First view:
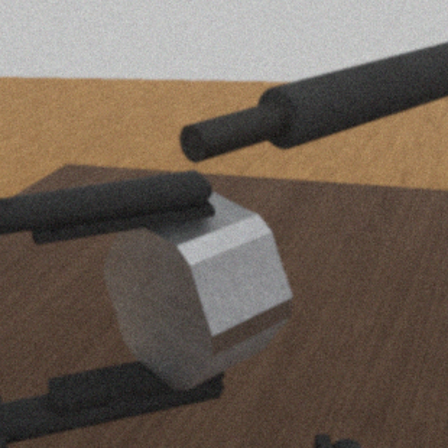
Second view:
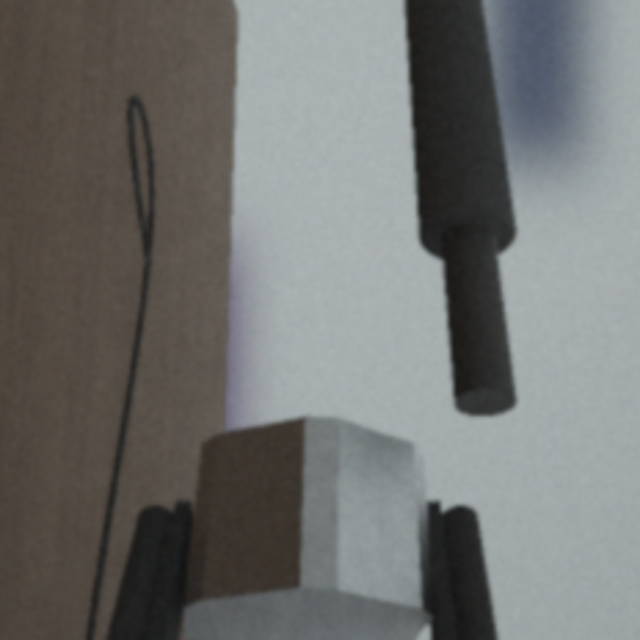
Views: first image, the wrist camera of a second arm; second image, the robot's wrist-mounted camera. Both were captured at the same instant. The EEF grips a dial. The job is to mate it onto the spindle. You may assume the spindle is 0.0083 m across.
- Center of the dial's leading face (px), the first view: (233, 270)
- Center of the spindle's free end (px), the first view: (192, 144)
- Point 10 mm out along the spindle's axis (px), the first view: (154, 154)
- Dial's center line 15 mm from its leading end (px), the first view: (176, 295)
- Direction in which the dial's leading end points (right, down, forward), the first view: [0.78, -0.19, 0.59]
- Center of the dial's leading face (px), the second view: (309, 465)
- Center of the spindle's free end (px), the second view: (485, 403)
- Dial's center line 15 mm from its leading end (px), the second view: (306, 580)
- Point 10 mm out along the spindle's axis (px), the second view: (493, 479)
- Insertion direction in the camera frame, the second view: [0.00, -0.74, 0.68]
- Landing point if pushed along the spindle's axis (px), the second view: (310, 446)
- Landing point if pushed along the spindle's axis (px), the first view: (243, 266)

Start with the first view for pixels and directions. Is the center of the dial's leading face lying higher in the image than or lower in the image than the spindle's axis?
Lower

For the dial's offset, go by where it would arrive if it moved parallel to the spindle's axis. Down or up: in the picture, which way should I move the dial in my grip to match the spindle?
up

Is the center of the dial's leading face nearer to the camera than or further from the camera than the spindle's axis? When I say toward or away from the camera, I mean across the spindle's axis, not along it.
Nearer
